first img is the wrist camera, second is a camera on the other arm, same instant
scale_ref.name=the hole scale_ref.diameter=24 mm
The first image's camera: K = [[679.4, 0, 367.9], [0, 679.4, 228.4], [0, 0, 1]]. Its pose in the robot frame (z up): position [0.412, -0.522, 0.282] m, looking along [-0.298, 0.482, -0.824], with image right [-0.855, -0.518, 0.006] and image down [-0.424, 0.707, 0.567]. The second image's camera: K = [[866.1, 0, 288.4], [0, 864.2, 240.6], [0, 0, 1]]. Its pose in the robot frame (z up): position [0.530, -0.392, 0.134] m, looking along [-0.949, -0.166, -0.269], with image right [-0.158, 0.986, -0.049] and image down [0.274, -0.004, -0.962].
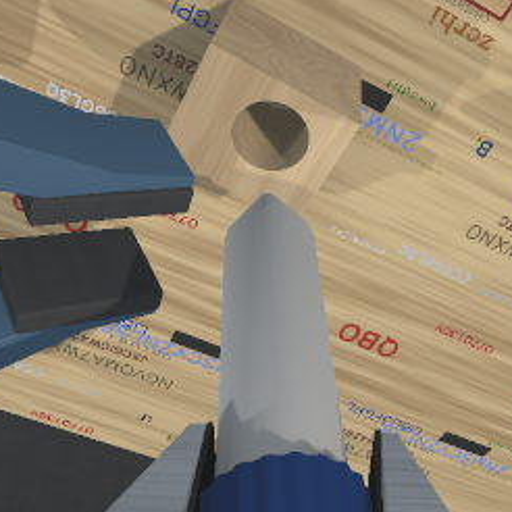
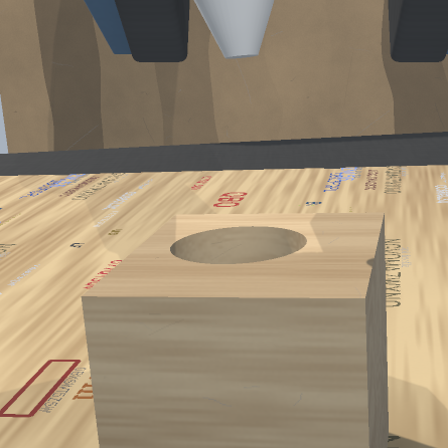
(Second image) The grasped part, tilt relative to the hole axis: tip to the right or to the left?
Right
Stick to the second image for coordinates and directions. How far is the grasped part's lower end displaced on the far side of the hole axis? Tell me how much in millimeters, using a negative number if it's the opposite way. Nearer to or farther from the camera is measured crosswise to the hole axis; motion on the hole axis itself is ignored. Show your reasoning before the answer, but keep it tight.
The second image: tip at (241, 56), hole at (238, 243)
The first image: tip at (267, 201), hole at (270, 137)
Let g be the gap along the axis, d the offset away from the second image's camera, and s the offset to the right in the second image
s ≈ 2.6 mm
In the second image it looks 31.7 mm out along the axis: 0.96 g + 0.27 d = 31.7
In the first image it looks 3.4 mm across the axis (right is positive): 1.0 d - 0.03 s = 3.4
Solving: g = 32.0 mm, d = 3.5 mm
=> 3.5
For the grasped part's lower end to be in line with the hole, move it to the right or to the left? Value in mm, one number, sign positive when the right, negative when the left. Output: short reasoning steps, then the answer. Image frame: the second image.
Tip at (241, 56), hole at (238, 243)
Gap along the axis ≈ 31.9 mm
Pushed straight in, it lands at (252, 237)
Its miss has a component of 14.6 px to the right
Scale that way ≈ 5.64 px/mm
Offset = 14.6 / 5.64 = 2.6 mm
=> -2.6
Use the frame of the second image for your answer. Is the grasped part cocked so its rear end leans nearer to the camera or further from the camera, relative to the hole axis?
Further
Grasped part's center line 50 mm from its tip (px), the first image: (274, 326)
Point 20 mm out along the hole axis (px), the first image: (262, 169)
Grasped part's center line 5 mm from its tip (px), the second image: (238, 26)
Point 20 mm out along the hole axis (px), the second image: (231, 130)
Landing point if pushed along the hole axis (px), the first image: (279, 147)
